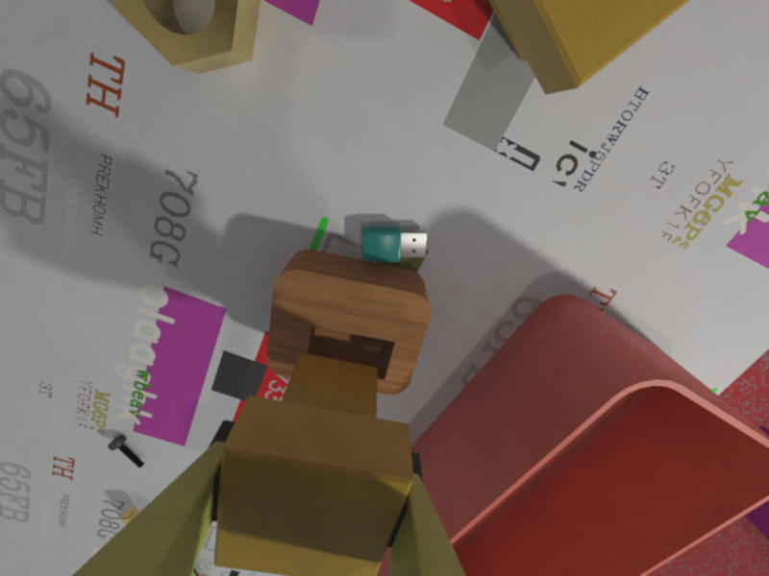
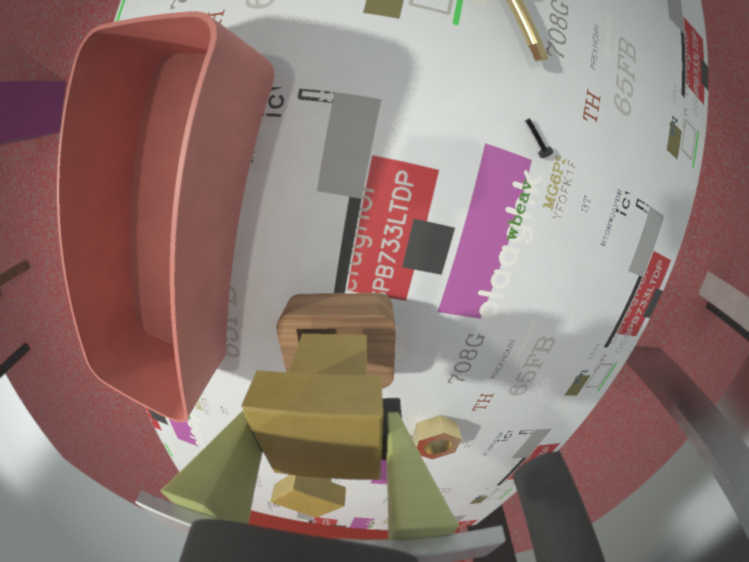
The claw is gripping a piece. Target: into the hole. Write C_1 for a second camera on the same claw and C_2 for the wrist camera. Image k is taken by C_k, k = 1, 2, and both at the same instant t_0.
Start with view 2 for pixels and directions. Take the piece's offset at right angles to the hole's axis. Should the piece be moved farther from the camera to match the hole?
Yes
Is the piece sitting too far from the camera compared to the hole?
No
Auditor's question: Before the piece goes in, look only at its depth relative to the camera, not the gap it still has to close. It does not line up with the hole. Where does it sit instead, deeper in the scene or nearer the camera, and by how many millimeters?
Nearer the camera, 6.7 mm
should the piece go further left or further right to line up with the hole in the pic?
further left
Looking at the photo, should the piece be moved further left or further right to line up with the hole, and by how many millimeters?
Further left, 2.9 mm
